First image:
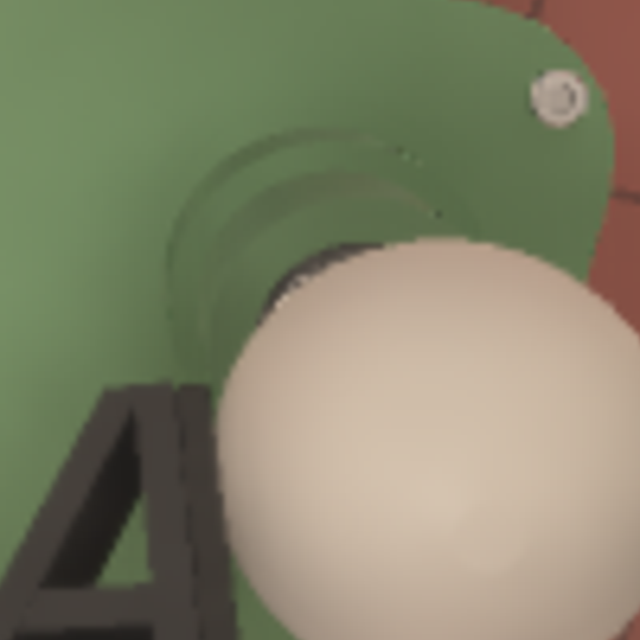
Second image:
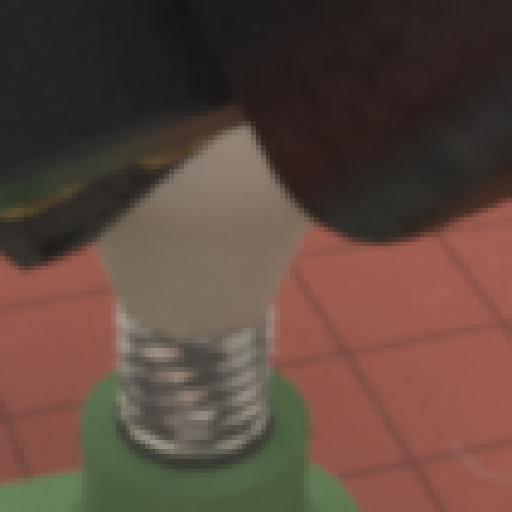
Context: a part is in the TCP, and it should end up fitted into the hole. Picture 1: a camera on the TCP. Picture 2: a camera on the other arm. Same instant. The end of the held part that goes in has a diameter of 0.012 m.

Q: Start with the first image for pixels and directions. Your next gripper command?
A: It's lined up and straight, so guide it straight in.
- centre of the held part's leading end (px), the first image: x=360, y=344
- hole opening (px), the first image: x=359, y=345
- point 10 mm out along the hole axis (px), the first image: x=385, y=385
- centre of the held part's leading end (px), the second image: x=194, y=412
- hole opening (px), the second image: x=195, y=418
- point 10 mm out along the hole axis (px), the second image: x=196, y=316
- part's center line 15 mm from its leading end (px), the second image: x=196, y=254
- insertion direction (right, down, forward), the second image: [0.01, 0.76, 0.65]
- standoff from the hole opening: 1 mm
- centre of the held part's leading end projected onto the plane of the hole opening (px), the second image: x=194, y=417
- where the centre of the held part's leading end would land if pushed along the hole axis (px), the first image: x=359, y=342
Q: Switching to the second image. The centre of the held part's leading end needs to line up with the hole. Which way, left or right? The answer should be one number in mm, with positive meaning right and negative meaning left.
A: 0
